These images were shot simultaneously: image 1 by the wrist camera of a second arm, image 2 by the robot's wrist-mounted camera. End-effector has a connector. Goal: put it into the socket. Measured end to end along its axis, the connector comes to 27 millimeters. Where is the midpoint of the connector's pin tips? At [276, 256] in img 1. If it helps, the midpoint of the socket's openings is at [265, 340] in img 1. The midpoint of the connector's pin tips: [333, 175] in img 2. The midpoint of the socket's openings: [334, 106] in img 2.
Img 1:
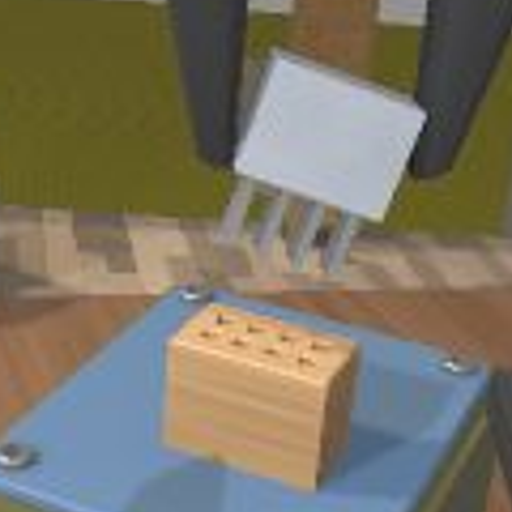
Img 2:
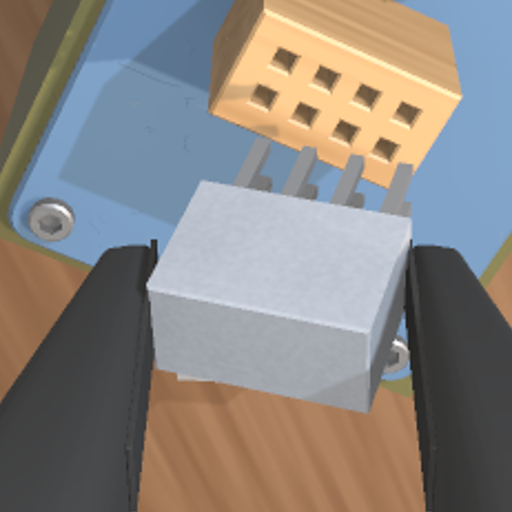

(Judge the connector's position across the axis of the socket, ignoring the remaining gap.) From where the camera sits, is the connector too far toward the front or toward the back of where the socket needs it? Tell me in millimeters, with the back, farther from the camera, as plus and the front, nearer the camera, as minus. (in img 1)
+1 mm

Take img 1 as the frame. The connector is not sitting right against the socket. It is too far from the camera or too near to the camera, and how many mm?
Too far from the camera, by 1 mm.

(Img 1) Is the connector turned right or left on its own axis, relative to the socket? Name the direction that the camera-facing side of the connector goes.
Right

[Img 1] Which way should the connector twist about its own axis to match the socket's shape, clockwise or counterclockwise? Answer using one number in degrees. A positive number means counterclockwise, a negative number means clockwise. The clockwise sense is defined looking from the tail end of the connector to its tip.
-26

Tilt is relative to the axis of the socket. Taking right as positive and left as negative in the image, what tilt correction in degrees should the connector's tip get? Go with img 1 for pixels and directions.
16°

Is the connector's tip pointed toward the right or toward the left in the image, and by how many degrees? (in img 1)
Toward the left, 16°

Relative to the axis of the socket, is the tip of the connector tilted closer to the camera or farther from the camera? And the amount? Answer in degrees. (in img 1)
Closer, 10 degrees
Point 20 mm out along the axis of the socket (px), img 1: [277, 213]
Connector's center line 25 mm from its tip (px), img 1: [342, 89]
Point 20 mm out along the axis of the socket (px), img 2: [340, 203]
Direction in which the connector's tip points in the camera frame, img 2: [0.29, -0.63, 0.72]
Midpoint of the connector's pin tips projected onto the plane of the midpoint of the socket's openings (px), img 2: [330, 114]
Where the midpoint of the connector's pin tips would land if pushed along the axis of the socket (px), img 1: [268, 337]
